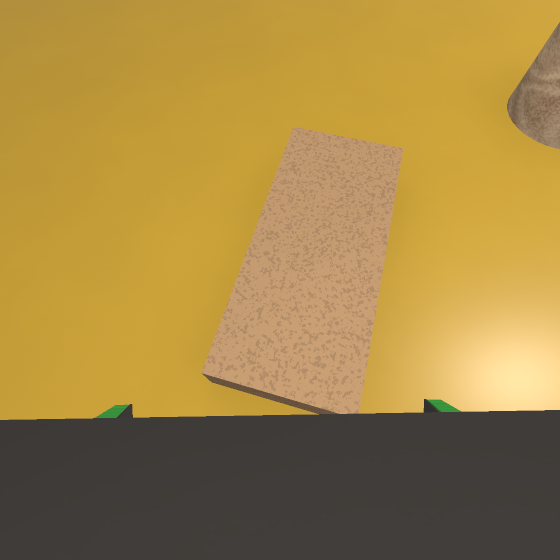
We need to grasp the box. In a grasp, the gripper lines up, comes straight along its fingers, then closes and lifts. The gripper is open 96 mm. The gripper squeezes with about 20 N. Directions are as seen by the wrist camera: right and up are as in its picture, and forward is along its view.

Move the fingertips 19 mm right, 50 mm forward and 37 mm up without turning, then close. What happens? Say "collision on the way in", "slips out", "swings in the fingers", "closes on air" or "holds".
holds

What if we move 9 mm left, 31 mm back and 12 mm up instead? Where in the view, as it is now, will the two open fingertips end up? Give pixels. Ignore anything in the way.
[38, 410] and [438, 403]

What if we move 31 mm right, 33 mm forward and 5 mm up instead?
[239, 370] and [463, 366]

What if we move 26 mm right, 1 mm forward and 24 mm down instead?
[213, 480] and [500, 475]

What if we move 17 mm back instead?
[105, 435] and [449, 429]

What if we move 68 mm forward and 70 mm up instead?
[188, 230] and [369, 227]

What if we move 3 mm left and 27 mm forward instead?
[154, 386] and [389, 382]
